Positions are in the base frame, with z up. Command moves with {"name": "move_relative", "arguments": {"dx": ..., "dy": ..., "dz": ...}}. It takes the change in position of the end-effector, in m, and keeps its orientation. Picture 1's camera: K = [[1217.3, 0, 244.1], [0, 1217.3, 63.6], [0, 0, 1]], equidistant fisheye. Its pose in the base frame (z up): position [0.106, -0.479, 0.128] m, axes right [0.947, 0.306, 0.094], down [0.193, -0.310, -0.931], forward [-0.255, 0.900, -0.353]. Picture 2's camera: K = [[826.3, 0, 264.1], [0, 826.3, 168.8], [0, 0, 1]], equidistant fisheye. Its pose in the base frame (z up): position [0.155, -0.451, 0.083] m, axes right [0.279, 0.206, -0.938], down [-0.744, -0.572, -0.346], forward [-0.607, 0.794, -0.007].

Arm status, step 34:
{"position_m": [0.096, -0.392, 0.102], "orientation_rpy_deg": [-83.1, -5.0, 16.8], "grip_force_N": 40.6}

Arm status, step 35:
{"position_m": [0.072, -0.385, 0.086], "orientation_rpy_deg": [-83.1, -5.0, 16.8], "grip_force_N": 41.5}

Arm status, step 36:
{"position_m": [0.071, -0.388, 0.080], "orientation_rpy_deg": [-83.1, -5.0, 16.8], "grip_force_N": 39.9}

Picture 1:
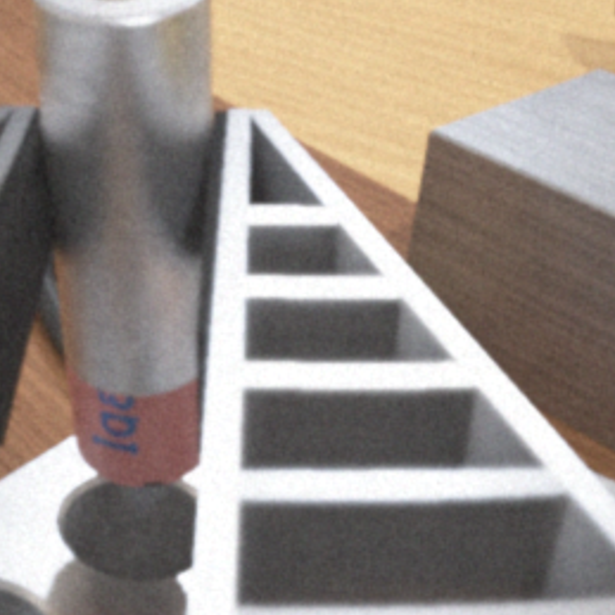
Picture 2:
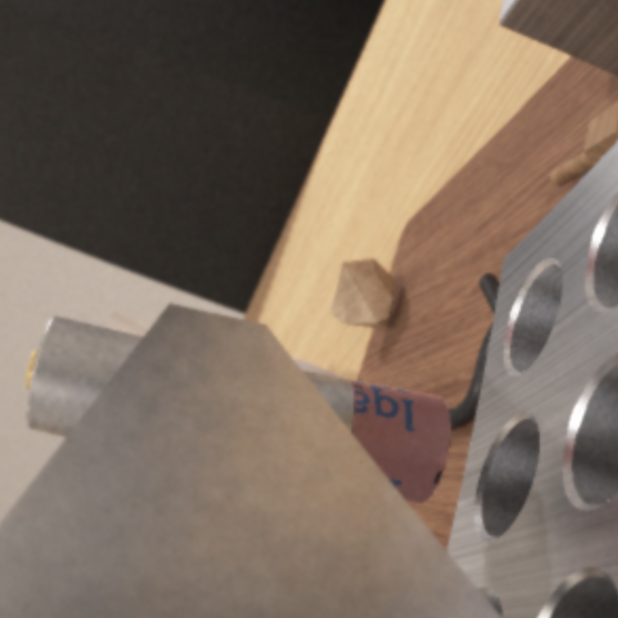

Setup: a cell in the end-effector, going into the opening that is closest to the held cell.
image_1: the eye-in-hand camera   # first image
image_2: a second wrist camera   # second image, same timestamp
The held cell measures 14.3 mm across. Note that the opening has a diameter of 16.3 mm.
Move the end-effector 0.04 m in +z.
{"name": "move_relative", "arguments": {"dx": 0.000, "dy": 0.000, "dz": 0.040}}
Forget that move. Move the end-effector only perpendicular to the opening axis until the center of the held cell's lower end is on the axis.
{"name": "move_relative", "arguments": {"dx": 0.000, "dy": -0.001, "dz": 0.000}}
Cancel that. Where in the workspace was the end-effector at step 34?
[0.096, -0.392, 0.102]
